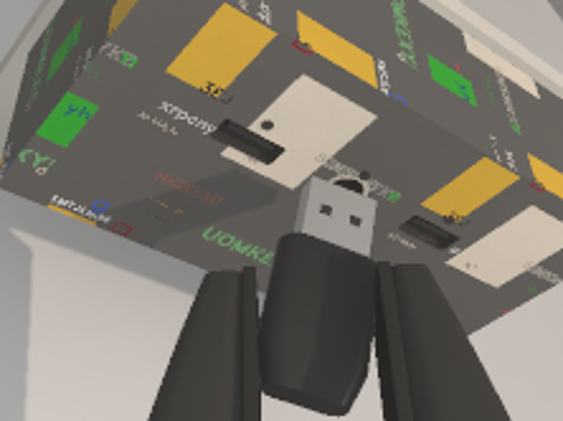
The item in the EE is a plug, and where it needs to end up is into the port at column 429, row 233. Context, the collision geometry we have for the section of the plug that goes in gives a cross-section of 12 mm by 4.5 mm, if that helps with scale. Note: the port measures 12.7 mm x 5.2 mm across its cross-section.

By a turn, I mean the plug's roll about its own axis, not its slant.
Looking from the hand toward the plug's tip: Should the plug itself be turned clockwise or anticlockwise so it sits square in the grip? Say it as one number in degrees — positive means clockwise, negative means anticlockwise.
-22.8

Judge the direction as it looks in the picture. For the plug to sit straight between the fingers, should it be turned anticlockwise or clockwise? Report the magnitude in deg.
Anticlockwise, 22.8°

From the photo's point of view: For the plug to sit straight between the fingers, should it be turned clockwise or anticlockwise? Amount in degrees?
Anticlockwise, 22.8°

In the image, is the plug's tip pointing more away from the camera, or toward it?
Away

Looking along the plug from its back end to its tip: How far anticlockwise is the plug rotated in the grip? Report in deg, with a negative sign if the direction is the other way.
-22.8
